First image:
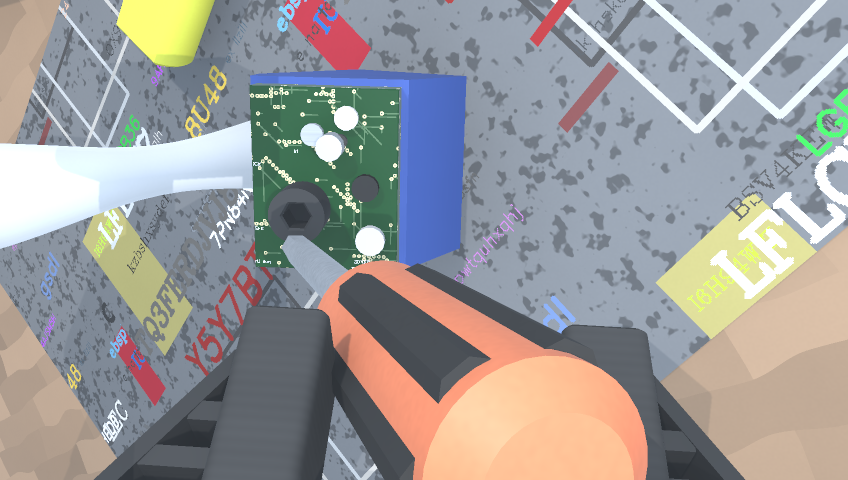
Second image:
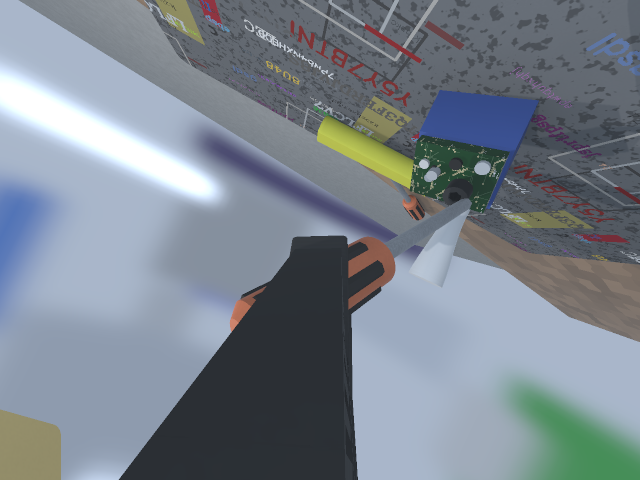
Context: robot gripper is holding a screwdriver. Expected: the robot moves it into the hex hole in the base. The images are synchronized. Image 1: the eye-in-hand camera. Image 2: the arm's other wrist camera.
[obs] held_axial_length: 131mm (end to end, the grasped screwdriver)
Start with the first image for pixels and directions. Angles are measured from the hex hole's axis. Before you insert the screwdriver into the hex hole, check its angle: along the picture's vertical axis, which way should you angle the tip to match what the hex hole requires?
Up

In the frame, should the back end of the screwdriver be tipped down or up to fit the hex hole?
down

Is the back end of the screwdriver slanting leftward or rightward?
It slants rightward.

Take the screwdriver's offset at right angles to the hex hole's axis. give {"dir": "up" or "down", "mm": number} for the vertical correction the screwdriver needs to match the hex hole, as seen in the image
{"dir": "up", "mm": 6.5}
